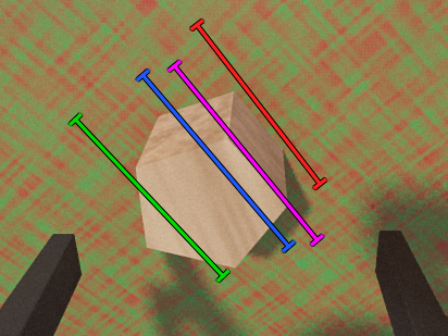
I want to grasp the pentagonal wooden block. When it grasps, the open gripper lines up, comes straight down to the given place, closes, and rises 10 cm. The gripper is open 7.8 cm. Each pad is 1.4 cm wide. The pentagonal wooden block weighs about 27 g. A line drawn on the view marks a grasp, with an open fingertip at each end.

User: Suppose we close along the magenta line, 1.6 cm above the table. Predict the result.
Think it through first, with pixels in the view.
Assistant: Open fingertips: (174, 65) and (317, 240)
Way in: clear.
The fingers overlap it by 1.9 cm from their tips.
Width at the pads: 3.4 cm
Once gripped, the pads press on it about 20° from head-on.
Weight: about 27 g
Center of mass: (211, 176), 1.5 cm horizontally from the middle of where it's gripped
The pads can hold that.
Answer: It's held firmly, and lifts cleanly.
